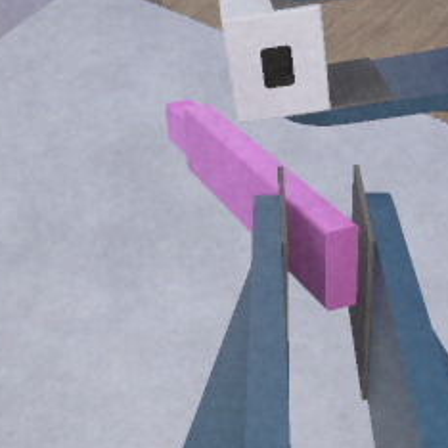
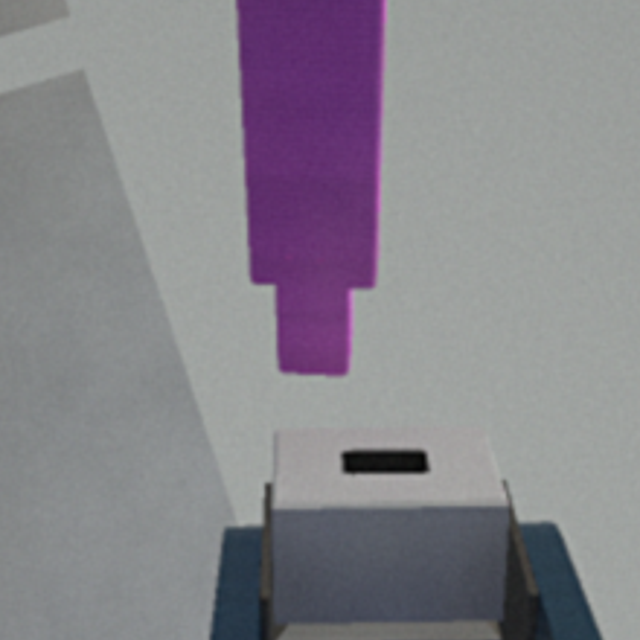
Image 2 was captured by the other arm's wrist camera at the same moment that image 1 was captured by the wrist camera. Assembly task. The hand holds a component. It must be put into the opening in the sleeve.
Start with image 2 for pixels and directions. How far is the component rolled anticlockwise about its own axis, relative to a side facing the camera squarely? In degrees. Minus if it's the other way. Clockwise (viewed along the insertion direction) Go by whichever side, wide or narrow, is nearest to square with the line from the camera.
-6
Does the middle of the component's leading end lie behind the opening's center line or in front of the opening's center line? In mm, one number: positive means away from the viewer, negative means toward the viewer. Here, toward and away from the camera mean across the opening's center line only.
18.6
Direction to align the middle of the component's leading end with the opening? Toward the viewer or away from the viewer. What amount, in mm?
toward, 18.6 mm
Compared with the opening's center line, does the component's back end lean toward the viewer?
yes
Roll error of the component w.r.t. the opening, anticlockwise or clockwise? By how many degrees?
clockwise, 6 degrees
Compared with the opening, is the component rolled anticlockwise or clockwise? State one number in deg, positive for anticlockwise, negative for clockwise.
-6
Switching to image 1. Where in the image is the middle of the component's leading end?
(179, 119)
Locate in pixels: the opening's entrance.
(277, 67)
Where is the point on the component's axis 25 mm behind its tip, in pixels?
(232, 167)
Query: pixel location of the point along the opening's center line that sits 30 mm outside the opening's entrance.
(294, 133)
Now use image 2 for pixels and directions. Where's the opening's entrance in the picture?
(384, 461)
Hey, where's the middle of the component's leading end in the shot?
(315, 359)
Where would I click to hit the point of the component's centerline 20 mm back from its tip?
(313, 173)
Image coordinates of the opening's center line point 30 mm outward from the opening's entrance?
(390, 92)
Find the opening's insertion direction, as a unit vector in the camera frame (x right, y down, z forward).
[0.01, 0.87, 0.49]
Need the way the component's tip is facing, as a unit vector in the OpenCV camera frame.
[0.01, 0.65, 0.76]
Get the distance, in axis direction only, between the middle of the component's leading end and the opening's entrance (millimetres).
3.0 mm
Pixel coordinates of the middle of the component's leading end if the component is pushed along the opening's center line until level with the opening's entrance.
(315, 389)
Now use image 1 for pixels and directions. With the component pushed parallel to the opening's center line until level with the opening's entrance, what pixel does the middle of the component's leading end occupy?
(179, 112)
